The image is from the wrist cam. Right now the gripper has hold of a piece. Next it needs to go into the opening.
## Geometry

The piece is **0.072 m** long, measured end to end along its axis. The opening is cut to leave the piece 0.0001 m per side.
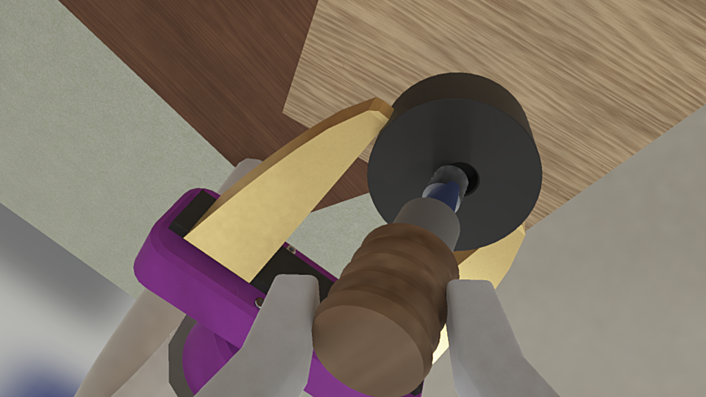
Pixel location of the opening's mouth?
x=459, y=180
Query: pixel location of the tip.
x=450, y=180
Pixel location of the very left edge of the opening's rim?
x=441, y=179
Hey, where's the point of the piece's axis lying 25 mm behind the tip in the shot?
x=430, y=221
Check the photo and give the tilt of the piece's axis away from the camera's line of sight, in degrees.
28
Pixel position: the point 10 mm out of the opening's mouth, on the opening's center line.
x=459, y=196
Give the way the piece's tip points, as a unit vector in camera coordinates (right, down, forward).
[0.37, -0.45, 0.81]
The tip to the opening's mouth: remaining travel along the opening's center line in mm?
1.1 mm
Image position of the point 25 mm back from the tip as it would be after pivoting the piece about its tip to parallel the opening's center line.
x=447, y=226
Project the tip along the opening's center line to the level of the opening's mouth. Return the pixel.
x=450, y=179
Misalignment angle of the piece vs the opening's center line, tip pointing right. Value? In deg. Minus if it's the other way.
10
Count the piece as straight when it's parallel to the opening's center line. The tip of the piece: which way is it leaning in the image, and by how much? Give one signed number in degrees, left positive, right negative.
-10°
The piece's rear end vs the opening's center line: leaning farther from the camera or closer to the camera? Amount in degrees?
2° closer
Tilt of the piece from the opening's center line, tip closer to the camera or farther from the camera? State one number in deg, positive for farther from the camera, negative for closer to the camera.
2
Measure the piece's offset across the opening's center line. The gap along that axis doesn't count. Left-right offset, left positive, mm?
2.6 mm
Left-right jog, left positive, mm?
-2.6 mm
